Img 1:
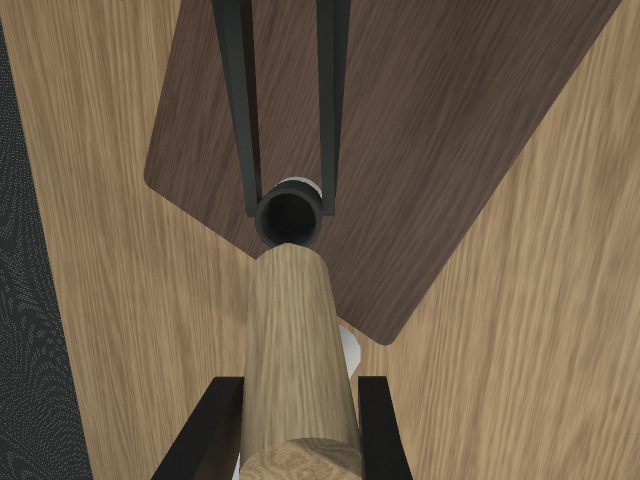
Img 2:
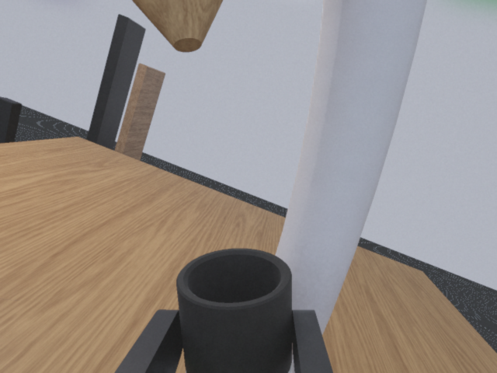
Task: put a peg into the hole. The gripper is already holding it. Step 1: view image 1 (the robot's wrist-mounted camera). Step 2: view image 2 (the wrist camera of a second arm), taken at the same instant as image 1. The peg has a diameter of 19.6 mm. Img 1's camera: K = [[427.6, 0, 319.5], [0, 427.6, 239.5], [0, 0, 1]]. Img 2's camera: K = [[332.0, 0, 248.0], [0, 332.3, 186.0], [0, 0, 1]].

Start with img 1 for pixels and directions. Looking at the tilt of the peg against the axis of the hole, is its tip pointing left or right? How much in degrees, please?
Left, 9°
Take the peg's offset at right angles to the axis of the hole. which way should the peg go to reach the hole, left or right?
left
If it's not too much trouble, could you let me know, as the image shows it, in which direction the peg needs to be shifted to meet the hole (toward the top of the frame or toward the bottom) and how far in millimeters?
Toward the bottom of the frame, 2.5 mm
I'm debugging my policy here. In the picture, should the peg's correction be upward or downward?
Downward
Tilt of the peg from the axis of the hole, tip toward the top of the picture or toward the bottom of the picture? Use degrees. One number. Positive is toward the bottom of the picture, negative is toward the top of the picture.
-18
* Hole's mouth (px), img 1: (287, 221)
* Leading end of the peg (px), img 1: (287, 250)
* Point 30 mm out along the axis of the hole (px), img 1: (276, 241)
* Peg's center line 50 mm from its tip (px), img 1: (298, 412)
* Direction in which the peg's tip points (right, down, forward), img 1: [-0.10, -0.55, 0.83]
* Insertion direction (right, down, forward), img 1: [0.05, -0.26, 0.96]
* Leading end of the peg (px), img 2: (187, 45)
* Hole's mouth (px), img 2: (234, 272)
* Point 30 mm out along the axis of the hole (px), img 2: (226, 140)
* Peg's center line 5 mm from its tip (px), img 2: (183, 19)
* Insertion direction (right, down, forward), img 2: [0.04, 0.96, 0.26]
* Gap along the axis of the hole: 47.8 mm
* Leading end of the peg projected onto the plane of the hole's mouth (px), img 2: (206, 278)
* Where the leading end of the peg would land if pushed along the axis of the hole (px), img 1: (303, 214)
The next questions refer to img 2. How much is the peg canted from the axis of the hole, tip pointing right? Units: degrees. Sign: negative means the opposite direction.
+5
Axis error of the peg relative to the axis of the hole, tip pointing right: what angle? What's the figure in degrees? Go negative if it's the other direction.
+5
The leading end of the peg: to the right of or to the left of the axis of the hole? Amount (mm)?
Left, 6.3 mm
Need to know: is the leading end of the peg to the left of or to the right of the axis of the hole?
Left
